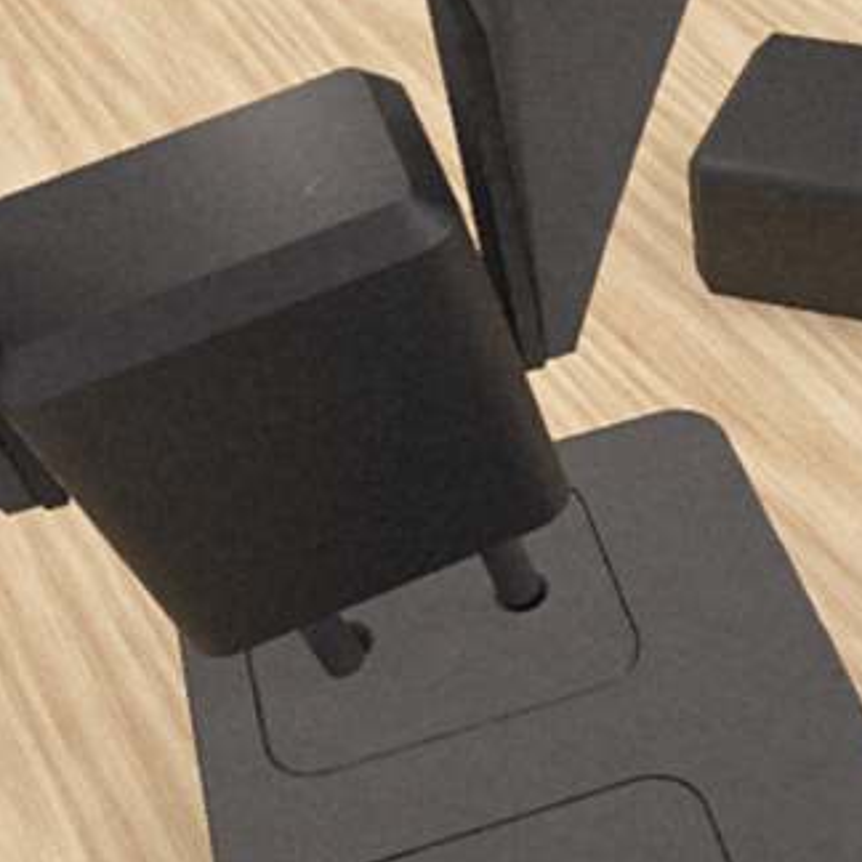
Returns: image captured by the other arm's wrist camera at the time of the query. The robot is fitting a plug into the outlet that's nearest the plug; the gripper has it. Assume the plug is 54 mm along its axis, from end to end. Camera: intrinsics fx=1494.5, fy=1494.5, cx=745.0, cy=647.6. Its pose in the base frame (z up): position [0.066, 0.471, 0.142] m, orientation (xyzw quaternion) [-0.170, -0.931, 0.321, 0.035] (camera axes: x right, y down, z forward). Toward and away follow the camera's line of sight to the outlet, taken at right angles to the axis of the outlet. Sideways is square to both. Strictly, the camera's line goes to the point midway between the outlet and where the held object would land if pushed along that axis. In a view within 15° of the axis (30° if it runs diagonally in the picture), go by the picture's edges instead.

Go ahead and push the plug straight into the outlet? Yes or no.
No. Swing the plug's tail end 7 deg to the right, pivoting on its leading end. Move the plug 4 mm away from the viewer. Then guide it straight in.

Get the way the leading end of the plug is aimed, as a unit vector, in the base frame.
[-0.13, 0.00, -0.99]

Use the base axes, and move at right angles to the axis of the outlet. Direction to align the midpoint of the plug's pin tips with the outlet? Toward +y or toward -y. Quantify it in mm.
-y, 4 mm

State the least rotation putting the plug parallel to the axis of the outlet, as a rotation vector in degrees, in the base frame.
[0, -7, 0]
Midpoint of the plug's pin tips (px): (434, 626)
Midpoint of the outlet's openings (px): (433, 616)
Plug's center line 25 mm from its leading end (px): (340, 462)
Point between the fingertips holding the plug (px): (291, 394)
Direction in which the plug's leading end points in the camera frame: [0.16, 0.57, 0.80]
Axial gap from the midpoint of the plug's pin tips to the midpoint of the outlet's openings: 3 mm
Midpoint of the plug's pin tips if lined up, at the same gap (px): (427, 598)
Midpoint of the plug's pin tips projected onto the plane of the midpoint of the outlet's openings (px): (440, 645)
